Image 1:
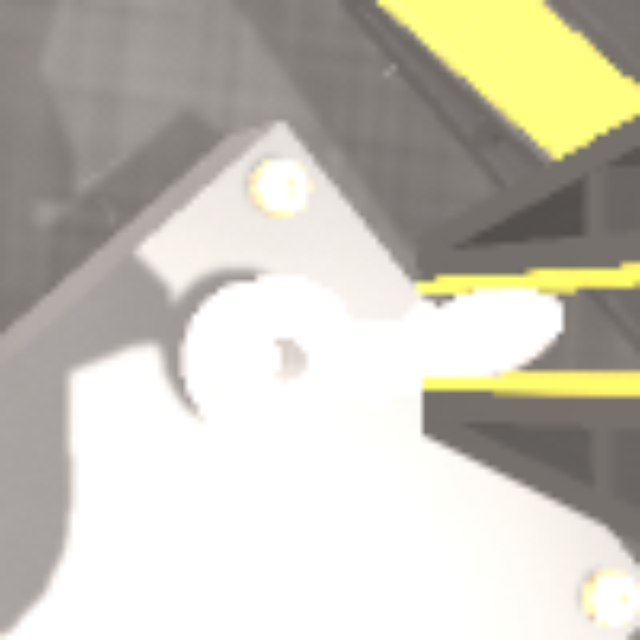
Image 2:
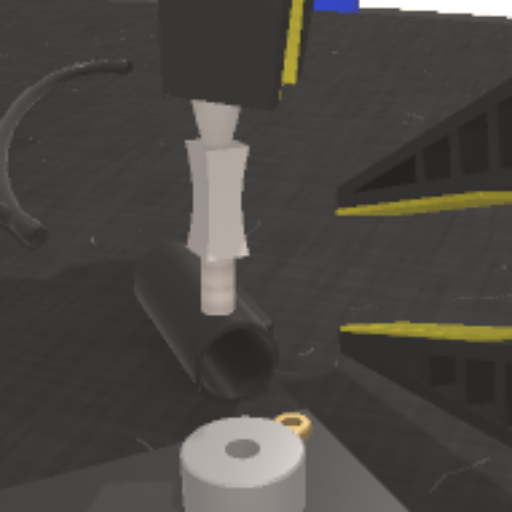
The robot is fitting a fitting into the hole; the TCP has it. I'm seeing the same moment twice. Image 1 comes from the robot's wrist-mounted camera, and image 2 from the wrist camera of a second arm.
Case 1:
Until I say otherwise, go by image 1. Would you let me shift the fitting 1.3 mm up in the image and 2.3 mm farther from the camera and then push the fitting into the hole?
No. Tilt the fitting's tail end 6° down in the image, pivoting on its tip. Then make that move, and slide it straight in.
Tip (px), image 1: [340, 372]
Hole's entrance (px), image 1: [286, 359]
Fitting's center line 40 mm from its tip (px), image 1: [512, 326]
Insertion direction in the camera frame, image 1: [-0.35, 0.03, 0.94]
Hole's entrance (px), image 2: [242, 448]
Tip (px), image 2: [217, 309]
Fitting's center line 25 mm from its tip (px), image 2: [216, 123]
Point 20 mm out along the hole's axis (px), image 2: [238, 324]
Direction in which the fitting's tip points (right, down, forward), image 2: [-0.01, 0.95, 0.31]
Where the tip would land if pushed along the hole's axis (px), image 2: [224, 451]
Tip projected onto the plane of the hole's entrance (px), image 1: [265, 371]
